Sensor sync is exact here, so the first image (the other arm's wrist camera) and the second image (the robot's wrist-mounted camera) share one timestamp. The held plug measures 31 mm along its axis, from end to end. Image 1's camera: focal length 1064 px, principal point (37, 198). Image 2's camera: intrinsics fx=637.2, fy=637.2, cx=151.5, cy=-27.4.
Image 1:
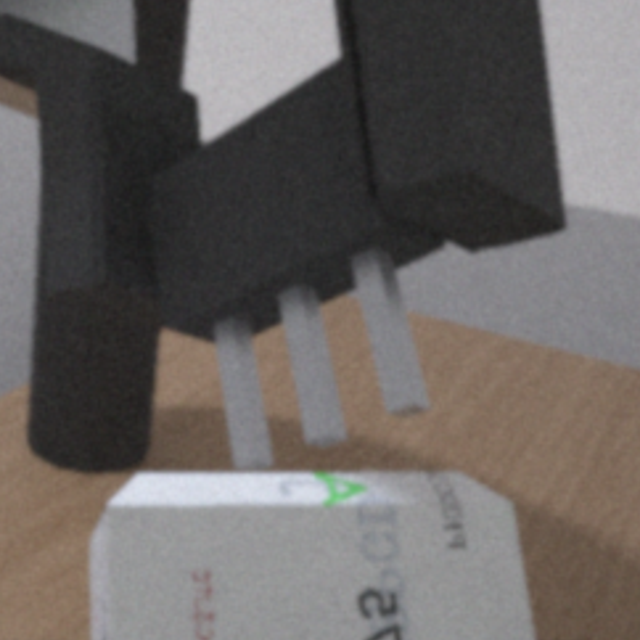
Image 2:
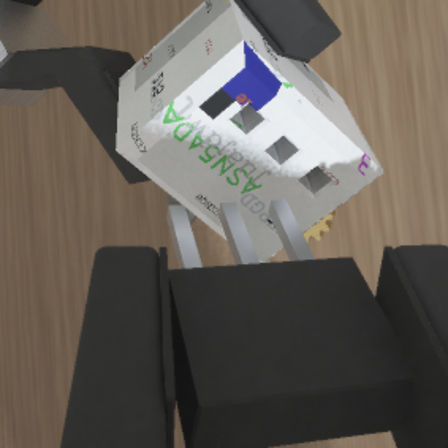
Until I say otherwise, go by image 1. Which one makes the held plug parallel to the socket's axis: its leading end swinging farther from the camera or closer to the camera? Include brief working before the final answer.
Leading end at (326, 441)
30 mm back along its center line: (266, 141)
If it were straight, that would be at (293, 115)
The difference has a component of 19.7 px farther from the camera
At about 4.44 px/mm, that's 19.7 / 4.44 = 4.4 mm
Its rear end leans asin(4.4 / 30) = 8° that way, so its leading end points closer to the camera
So: farther
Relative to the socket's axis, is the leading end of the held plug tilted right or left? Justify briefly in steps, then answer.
Leading end at (326, 441)
30 mm back along its center line: (266, 141)
If it were straight, that would be at (293, 115)
The difference has a component of 26.5 px left
At about 10.75 px/mm, that's 26.5 / 10.75 = 2.5 mm
Its rear end leans asin(2.5 / 30) = 5° that way, so its leading end points right
So: right
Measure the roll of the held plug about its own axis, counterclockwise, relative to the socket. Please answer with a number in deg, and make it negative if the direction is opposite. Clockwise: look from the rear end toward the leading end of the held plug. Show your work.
Across its leading end, its midline runs from (243, 470) to (421, 407)
Matched to the socket, that would run from (304, 473) to (353, 401)
So it's rolled about 39° counterclockwise
So: 39
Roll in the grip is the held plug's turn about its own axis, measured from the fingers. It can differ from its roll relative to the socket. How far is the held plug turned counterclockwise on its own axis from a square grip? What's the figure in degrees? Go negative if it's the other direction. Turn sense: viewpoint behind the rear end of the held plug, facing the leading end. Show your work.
Across its leading end, its midline runs from (243, 470) to (421, 407)
Square in the fingers, that would run from (237, 469) to (427, 409)
So it's rolled about 5° clockwise
So: -5
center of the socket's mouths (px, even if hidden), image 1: (194, 497)
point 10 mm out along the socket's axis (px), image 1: (187, 377)
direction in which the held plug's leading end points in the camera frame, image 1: [0.05, 0.85, -0.52]
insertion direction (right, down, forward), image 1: [0.00, 0.93, -0.37]
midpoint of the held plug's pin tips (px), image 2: (227, 208)
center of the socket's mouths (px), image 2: (282, 152)
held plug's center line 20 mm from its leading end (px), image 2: (272, 330)
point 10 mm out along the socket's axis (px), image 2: (298, 196)
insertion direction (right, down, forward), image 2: [-0.02, -0.35, 0.94]
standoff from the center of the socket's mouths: 4.3 mm
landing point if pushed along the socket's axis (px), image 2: (223, 189)
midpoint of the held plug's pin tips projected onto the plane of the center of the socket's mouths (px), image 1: (332, 494)
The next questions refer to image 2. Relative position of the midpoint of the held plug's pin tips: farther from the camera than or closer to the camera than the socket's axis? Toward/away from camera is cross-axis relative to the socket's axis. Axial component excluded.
farther
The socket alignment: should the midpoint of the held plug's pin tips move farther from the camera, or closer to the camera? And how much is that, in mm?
4.2 mm closer
